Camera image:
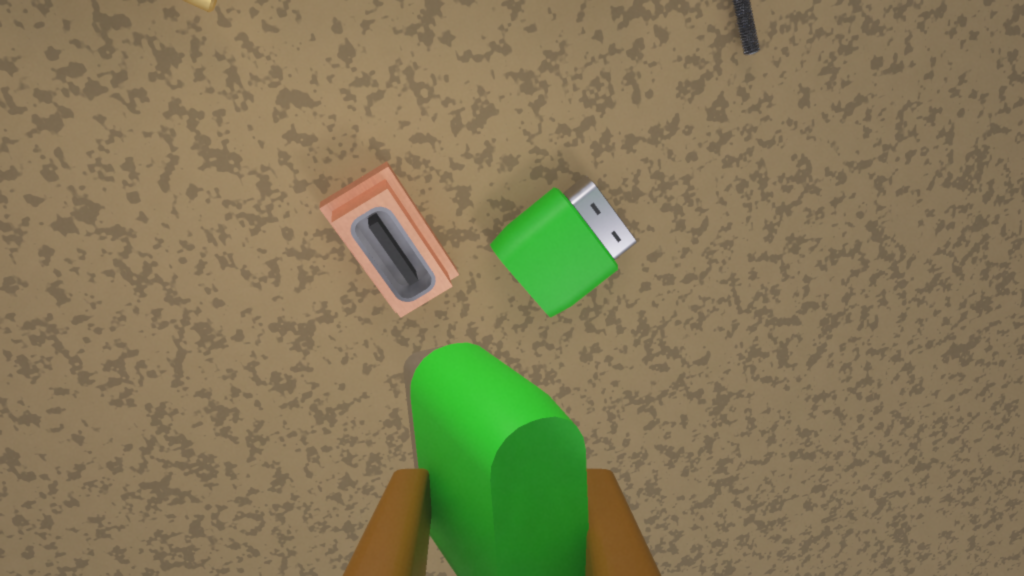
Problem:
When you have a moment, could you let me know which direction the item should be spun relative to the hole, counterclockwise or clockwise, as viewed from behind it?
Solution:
Counterclockwise
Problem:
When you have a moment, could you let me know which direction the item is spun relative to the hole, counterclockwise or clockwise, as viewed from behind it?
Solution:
Clockwise
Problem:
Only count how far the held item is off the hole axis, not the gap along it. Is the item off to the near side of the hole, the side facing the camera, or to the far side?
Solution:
near
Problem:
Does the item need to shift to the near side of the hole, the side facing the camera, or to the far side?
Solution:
far
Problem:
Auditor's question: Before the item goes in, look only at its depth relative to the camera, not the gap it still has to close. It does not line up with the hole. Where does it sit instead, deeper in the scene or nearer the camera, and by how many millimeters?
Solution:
Nearer the camera, 3 mm
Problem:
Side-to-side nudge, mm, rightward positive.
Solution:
-2 mm
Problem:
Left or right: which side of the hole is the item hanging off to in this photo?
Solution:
right
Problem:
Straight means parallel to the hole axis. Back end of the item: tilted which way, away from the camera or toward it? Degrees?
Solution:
Toward the camera, 8°
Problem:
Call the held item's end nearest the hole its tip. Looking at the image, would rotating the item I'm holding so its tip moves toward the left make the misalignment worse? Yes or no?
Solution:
Yes
